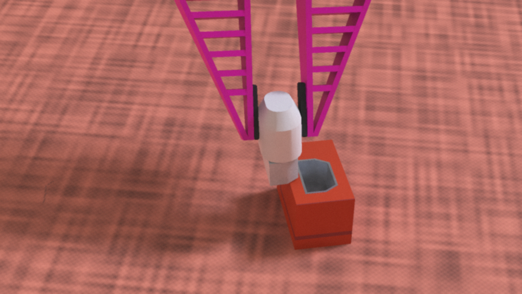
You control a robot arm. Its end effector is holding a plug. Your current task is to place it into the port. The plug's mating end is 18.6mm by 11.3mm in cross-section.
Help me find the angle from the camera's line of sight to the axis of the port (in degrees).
51°
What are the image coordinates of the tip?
(280, 169)
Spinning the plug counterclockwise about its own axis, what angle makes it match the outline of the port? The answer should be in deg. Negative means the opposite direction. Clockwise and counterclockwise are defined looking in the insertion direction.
1
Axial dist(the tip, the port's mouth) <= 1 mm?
yes
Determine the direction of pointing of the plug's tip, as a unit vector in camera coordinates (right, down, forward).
[0.04, 0.79, 0.61]
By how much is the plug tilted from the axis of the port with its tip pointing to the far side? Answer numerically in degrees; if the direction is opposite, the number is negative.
1
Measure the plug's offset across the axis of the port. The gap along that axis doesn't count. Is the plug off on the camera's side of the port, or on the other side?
the other side
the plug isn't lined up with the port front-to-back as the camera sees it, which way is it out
back, away from the camera
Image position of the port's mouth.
(316, 175)
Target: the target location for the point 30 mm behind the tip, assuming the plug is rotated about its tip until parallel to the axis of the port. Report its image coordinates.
(282, 104)
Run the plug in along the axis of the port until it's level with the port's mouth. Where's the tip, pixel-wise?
(280, 170)
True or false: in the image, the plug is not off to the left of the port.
False
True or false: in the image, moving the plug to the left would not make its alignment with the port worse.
False
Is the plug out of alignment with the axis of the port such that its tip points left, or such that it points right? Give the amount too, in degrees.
right, 3°
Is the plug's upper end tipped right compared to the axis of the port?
no
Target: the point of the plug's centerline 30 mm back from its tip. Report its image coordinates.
(278, 105)
